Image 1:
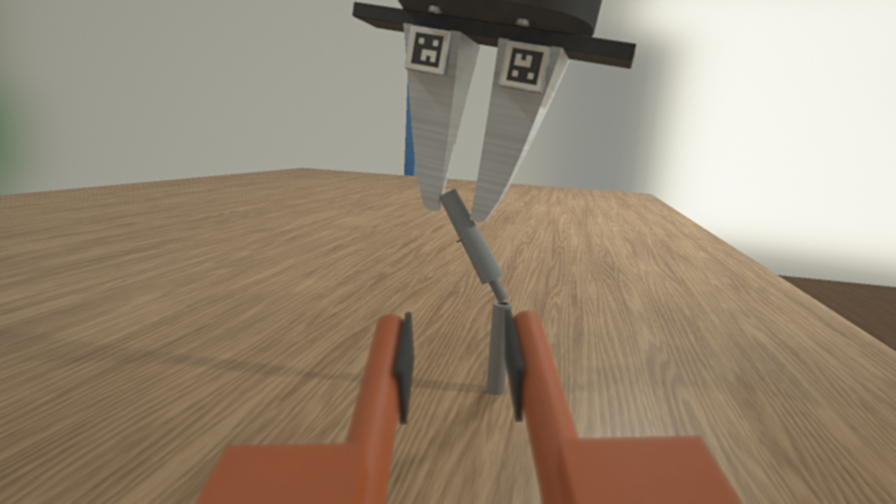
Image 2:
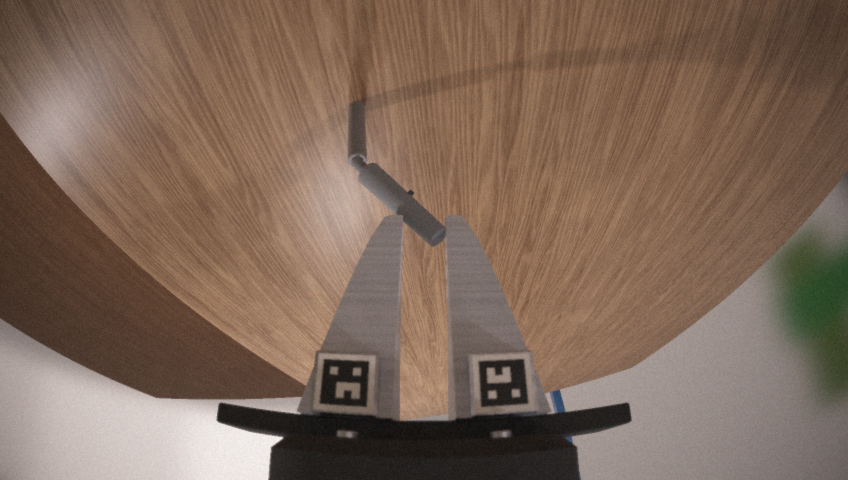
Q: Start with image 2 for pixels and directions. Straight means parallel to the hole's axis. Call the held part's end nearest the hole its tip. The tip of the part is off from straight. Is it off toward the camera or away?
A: away
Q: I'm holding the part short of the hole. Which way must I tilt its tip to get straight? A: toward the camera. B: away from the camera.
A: A
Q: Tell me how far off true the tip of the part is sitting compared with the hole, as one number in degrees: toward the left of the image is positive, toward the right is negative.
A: 32°
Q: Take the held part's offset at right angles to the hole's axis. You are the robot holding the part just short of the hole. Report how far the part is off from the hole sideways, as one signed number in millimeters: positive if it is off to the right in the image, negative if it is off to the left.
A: -0.9 mm
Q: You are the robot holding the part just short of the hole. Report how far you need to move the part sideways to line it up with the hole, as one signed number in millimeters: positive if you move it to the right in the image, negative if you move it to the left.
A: +0.9 mm
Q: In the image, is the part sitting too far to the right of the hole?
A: No
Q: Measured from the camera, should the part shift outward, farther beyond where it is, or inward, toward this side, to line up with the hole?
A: Outward
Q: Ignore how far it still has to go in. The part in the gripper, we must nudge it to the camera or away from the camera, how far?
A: Away from the camera, 2.1 mm.
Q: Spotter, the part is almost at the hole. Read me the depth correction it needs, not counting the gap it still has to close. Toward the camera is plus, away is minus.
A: -2.1 mm
